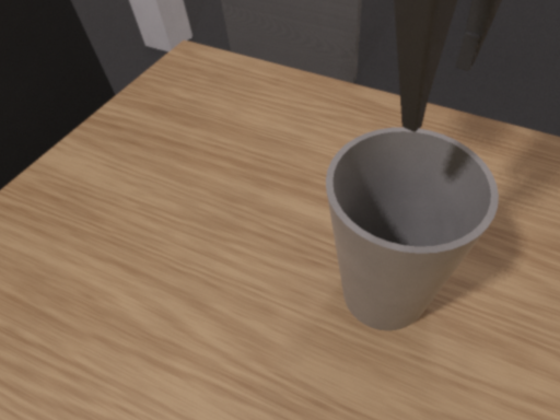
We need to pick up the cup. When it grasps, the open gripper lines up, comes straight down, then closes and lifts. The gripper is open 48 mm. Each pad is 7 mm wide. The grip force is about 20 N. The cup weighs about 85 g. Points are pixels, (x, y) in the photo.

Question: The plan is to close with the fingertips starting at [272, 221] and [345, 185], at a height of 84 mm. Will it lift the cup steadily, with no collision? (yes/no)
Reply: no
